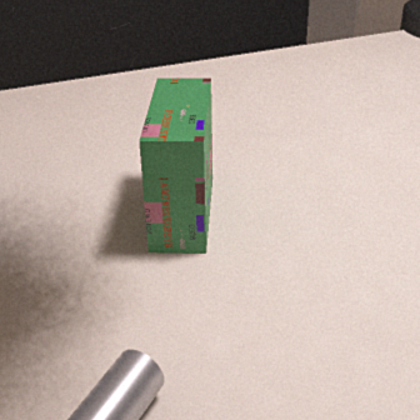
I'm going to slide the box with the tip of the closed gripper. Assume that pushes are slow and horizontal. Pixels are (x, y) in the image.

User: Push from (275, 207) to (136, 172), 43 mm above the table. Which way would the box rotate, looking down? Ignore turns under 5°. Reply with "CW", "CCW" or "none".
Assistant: CW
